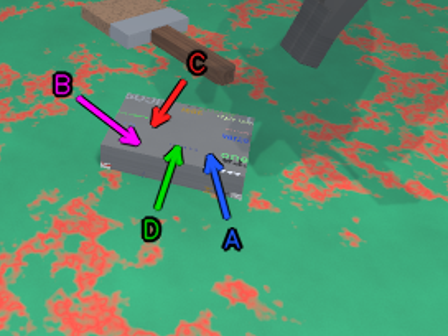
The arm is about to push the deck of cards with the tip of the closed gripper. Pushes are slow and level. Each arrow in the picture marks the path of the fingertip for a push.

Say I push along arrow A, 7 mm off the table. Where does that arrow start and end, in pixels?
From [226, 216] to [210, 157]

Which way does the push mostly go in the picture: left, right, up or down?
up

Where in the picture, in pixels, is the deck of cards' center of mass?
[179, 141]

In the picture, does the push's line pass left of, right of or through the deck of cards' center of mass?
Right of it

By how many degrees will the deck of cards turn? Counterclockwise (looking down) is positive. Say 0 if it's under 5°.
32
